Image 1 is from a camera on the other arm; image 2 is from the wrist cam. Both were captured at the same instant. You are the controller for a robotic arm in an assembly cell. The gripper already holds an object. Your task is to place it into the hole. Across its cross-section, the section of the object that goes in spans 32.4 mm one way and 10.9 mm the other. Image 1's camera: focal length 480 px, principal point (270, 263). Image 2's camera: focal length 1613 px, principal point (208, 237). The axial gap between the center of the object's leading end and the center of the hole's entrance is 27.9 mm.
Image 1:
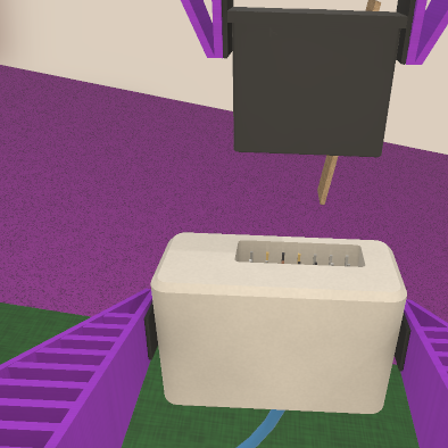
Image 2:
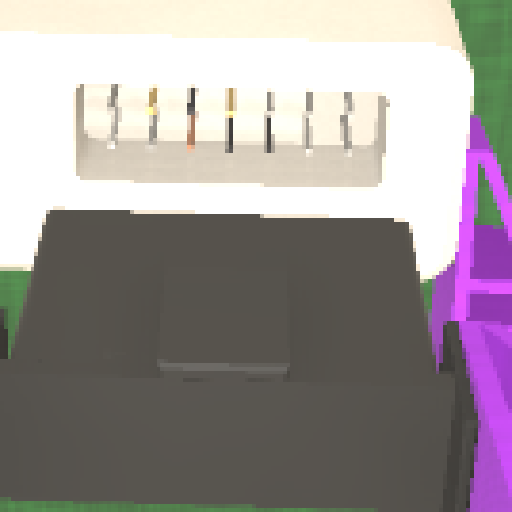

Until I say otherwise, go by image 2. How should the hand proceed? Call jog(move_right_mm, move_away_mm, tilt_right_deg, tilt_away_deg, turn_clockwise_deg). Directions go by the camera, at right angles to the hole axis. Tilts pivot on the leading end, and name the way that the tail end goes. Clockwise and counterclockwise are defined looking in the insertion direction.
jog(0.0, 0.0, 0, 0, 0)

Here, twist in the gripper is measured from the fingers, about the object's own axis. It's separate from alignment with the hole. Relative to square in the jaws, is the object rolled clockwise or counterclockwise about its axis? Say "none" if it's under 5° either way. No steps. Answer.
none
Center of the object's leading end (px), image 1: (306, 147)
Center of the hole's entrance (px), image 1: (299, 253)
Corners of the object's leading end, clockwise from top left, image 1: (238, 137), (374, 142), (382, 157), (233, 152)
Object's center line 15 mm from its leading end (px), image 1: (311, 77)
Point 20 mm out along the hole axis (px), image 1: (304, 180)
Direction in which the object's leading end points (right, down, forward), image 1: [-0.03, 0.85, 0.53]
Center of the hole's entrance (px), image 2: (230, 137)
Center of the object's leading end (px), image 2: (226, 266)
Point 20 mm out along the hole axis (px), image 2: (227, 225)
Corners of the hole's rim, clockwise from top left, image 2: (73, 83), (389, 92), (382, 189), (75, 180)
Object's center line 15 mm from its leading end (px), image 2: (223, 355)
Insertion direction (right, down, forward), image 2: [0.02, -0.47, 0.88]
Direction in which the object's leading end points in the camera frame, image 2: [0.02, -0.47, 0.88]
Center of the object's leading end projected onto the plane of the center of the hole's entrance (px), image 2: (230, 137)
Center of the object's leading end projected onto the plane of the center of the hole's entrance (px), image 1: (299, 253)

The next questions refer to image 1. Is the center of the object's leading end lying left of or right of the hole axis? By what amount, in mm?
0 mm
